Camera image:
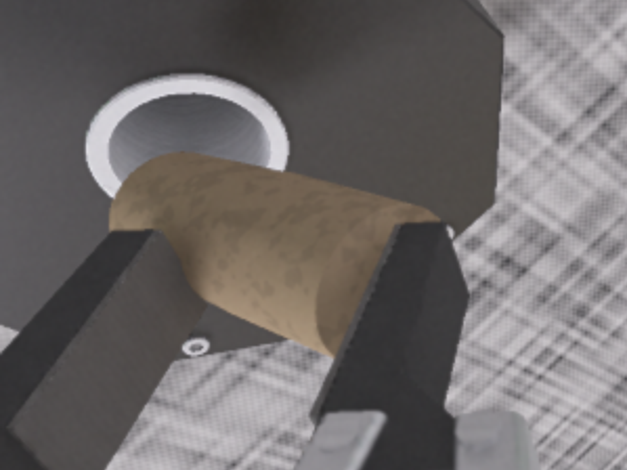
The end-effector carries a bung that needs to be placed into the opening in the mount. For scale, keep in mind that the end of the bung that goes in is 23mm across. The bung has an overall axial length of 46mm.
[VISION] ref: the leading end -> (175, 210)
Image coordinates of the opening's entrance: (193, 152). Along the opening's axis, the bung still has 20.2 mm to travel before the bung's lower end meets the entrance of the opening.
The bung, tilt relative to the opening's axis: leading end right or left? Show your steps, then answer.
Leading end at (175, 210)
30 mm back along its center line: (310, 257)
If it were straight, that would be at (190, 326)
The difference has a component of 129.3 px right
At about 8.19 px/mm, that's 129.3 / 8.19 = 15.8 mm
Its rear end leans asin(15.8 / 30) = 32° that way, so its leading end points left
Final answer: left
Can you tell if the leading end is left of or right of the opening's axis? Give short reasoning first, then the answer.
Leading end at (175, 210), opening at (193, 152)
Gap along the axis ≈ 20.2 mm
Pushed straight in, it lands at (167, 148)
Its miss has a component of 24.5 px left
Scale that way ≈ 6.91 px/mm
Offset = 24.5 / 6.91 = 3.5 mm
Final answer: left
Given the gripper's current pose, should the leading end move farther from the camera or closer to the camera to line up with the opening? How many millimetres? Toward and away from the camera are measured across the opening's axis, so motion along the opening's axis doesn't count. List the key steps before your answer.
Leading end at (175, 210), opening at (193, 152)
Gap along the axis ≈ 20.2 mm
Pushed straight in, it lands at (167, 148)
Its miss has a component of 5.5 px closer to the camera
Scale that way ≈ 4.9 px/mm
Offset = 5.5 / 4.9 = 1.1 mm
Final answer: 1.1 mm farther
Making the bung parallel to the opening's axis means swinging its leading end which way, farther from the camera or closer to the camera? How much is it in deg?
12° closer
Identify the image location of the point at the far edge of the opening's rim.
(200, 207)
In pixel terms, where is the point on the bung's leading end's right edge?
(234, 193)
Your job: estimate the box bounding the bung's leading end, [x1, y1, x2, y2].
[109, 151, 234, 268]
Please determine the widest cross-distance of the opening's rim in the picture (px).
163
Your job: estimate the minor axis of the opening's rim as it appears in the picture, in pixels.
115
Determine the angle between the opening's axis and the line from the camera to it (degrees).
30
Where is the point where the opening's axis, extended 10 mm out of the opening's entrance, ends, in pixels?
(197, 181)
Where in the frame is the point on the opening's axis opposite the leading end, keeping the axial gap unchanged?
(202, 213)
